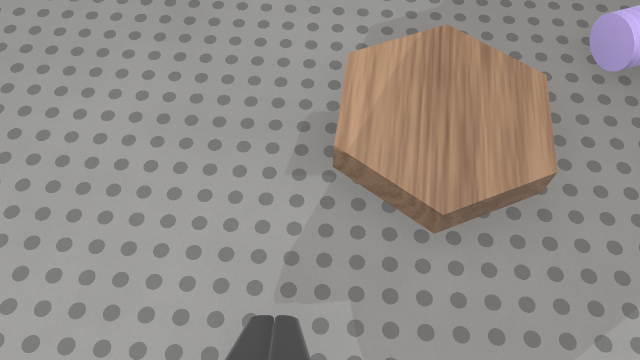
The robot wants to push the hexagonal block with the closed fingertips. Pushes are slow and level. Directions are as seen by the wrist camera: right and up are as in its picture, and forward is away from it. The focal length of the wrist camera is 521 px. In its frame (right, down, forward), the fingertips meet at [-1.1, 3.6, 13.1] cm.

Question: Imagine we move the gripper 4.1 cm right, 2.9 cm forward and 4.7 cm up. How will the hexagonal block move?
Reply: It slides along with almost no turn.

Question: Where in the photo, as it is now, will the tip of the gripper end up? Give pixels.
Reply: [417, 144]

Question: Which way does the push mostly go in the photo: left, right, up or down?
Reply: up

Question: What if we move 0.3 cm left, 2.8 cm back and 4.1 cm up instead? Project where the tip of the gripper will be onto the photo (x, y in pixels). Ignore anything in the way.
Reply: [247, 157]
